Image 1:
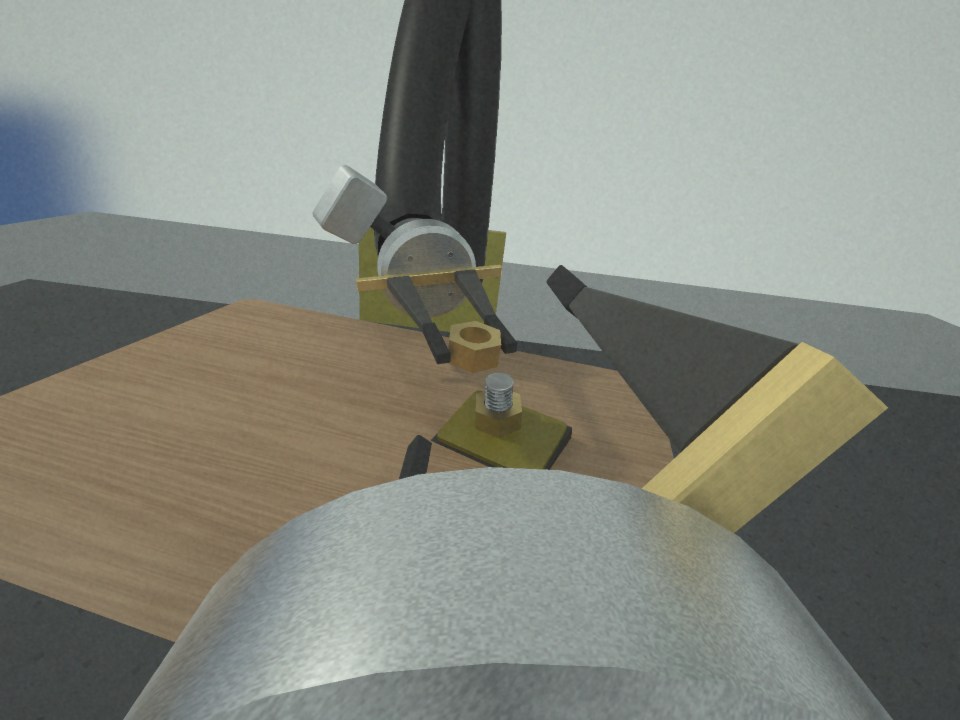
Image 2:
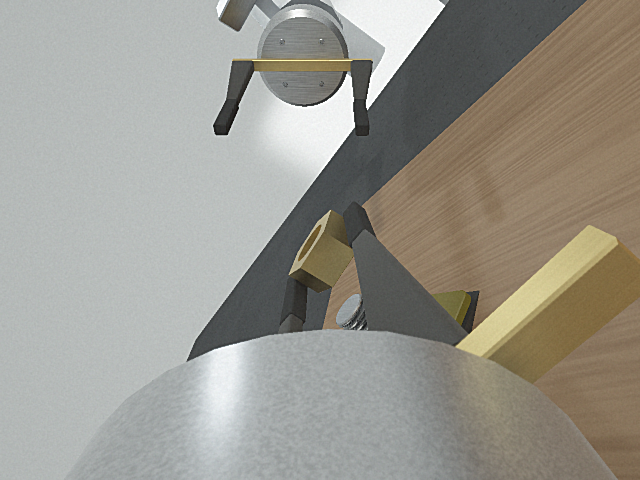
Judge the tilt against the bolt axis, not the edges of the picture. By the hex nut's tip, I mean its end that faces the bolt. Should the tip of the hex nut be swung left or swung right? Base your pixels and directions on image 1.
It should be swung right.
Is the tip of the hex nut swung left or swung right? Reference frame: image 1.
It's swung left.
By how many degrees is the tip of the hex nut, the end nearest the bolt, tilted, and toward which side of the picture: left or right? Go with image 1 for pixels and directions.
6° to the left
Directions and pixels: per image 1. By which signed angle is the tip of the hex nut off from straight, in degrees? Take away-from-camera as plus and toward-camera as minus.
-3°
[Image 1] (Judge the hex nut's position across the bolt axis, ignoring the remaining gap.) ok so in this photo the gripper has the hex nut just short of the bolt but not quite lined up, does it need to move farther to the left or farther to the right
farther to the right
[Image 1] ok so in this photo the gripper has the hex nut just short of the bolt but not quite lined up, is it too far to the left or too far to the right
too far to the left
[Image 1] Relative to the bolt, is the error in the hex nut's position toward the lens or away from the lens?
Toward the lens
